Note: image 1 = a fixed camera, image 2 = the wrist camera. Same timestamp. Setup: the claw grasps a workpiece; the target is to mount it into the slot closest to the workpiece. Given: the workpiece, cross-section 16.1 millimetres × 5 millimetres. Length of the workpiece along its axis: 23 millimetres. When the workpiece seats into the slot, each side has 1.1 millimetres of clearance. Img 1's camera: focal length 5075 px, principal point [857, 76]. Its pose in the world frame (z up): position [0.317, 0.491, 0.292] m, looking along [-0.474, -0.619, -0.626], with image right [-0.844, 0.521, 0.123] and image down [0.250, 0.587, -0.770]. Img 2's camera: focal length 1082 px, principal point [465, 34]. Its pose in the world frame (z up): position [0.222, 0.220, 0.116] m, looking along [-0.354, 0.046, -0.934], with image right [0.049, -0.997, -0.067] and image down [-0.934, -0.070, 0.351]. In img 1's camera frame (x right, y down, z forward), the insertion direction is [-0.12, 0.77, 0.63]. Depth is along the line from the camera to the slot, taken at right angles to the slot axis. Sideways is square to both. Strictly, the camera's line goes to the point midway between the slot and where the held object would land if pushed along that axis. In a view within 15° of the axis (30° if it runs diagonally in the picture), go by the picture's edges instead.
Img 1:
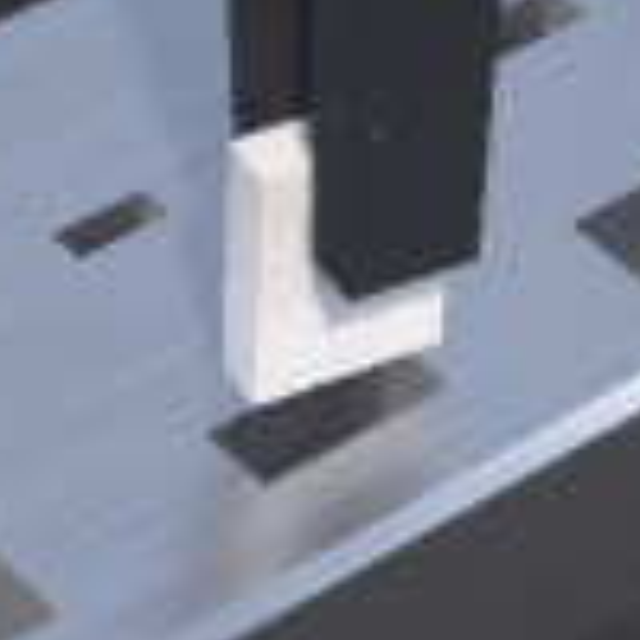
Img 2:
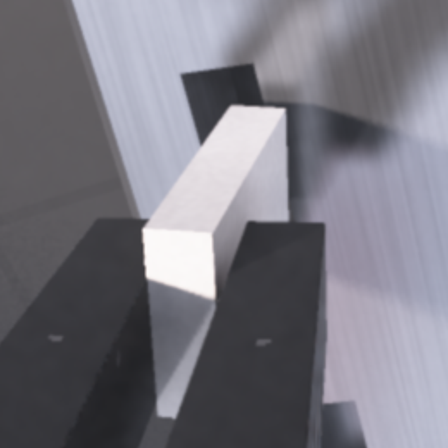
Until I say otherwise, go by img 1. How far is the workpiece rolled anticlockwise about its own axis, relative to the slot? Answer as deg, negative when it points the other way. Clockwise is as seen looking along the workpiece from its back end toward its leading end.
-12
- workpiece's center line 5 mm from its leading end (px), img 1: [334, 306]
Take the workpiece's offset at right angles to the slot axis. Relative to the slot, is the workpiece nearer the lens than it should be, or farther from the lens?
Farther
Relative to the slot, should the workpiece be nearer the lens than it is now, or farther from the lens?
Nearer
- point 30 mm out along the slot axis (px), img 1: [352, 108]
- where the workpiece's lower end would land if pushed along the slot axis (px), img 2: [268, 171]
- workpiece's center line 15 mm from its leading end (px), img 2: [214, 272]
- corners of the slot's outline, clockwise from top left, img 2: [179, 73], [253, 63], [298, 234], [228, 242]
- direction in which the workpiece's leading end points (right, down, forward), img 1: [-0.10, 0.76, 0.64]
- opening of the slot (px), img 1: [328, 409]
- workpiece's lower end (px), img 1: [332, 354]
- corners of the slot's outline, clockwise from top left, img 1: [205, 433], [389, 335], [450, 386], [265, 486]
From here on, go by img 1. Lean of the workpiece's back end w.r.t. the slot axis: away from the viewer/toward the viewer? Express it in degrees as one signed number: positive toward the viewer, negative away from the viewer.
1
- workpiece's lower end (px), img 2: [261, 186]
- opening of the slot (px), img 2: [240, 155]
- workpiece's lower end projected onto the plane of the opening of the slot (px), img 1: [329, 381]
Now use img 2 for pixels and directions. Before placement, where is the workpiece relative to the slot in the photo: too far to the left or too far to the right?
It's too far to the right.
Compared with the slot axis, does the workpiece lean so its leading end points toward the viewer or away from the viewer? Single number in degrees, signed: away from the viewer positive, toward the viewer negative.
1
